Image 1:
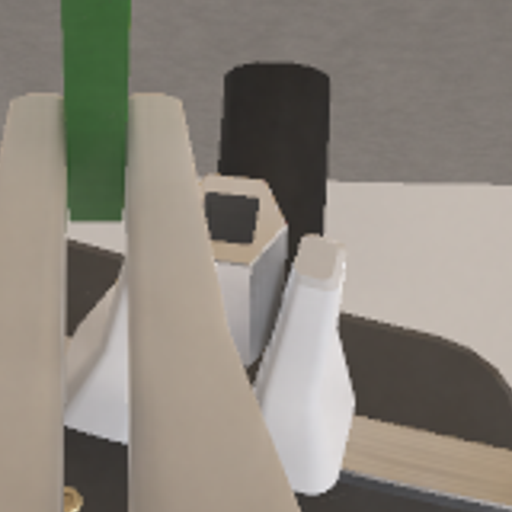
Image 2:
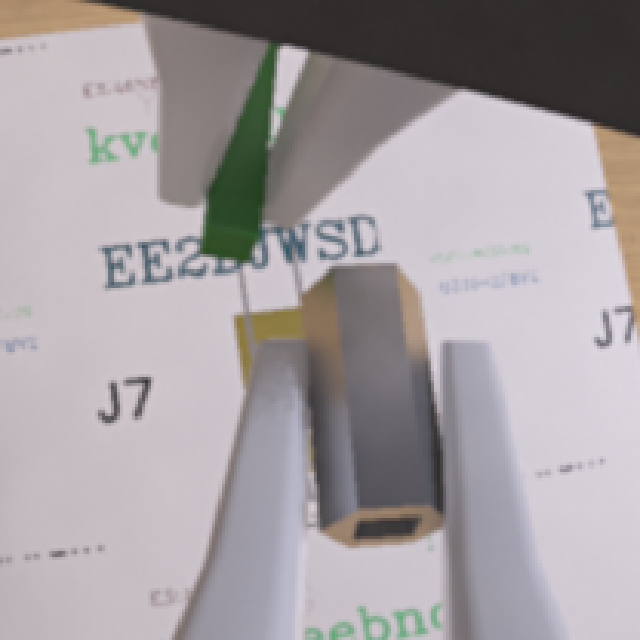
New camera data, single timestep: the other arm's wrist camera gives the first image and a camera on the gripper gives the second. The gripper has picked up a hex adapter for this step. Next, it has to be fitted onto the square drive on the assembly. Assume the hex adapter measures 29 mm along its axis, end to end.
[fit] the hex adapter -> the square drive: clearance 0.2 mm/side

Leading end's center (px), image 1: (228, 218)
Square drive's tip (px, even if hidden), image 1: (95, 201)
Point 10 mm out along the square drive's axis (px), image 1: (95, 247)
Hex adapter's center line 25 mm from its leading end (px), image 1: (231, 311)
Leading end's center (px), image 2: (359, 291)
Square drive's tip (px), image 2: (229, 247)
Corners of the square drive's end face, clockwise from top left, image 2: (211, 228), (257, 238), (246, 264), (202, 256)
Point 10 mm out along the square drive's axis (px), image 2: (221, 318)
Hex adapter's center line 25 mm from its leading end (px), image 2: (382, 490)
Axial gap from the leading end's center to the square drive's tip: 3 mm
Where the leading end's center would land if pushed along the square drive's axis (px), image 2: (360, 270)
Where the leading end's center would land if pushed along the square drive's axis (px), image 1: (231, 203)
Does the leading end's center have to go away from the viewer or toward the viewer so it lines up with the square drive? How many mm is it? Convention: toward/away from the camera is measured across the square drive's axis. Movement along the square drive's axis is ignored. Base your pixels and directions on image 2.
Toward, 3 mm
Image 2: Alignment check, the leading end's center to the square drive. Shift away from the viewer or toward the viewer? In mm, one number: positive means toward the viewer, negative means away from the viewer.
3
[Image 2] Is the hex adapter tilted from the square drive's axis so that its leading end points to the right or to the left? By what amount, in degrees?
Left, 6°
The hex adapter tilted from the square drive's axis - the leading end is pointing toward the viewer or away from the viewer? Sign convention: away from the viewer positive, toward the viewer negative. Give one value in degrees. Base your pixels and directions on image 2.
-3
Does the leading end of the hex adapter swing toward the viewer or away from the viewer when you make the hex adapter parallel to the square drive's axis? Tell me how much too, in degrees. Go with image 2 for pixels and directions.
Away, 3°
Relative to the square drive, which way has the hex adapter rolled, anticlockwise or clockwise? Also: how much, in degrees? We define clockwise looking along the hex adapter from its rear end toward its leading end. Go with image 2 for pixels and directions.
Anticlockwise, 13°
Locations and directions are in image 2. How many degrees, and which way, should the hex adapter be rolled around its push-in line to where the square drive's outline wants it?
13° clockwise.
